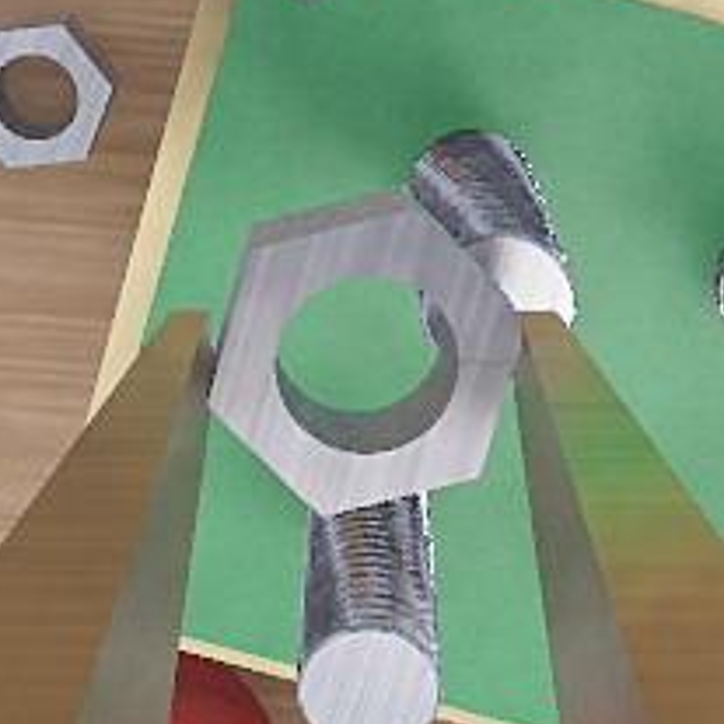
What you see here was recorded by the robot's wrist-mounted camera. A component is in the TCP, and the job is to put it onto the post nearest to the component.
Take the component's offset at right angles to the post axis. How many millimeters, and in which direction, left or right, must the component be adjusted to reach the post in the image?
10.5 mm, right
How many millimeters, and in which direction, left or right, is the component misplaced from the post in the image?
10.5 mm, left
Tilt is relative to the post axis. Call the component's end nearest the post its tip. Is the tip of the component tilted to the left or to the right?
The tip is tilted to the left.
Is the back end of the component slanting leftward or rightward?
It slants rightward.
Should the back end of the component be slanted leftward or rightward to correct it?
It should be slanted leftward.
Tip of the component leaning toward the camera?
No
